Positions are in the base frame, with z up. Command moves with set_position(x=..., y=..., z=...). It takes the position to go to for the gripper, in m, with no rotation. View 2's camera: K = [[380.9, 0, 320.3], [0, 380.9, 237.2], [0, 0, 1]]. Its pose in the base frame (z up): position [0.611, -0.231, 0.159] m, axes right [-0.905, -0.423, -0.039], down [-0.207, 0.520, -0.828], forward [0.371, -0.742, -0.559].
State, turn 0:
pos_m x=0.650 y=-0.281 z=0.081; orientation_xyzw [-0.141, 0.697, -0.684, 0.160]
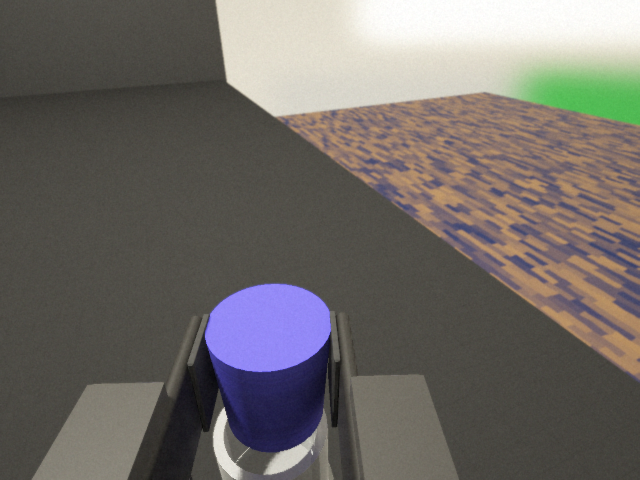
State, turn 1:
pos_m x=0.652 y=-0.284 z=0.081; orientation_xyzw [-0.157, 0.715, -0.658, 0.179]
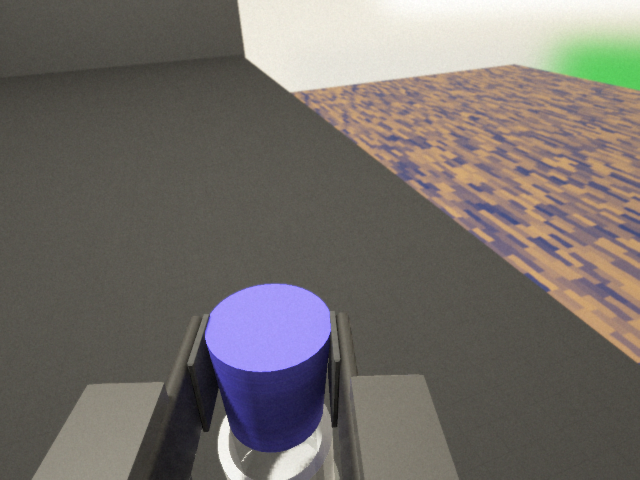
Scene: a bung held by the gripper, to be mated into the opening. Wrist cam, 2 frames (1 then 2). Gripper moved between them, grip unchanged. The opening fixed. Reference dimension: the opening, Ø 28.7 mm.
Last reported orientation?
[-0.157, 0.715, -0.658, 0.179]
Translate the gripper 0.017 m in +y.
set_position(x=0.652, y=-0.267, z=0.081)
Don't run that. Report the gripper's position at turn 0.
x=0.650 y=-0.281 z=0.081
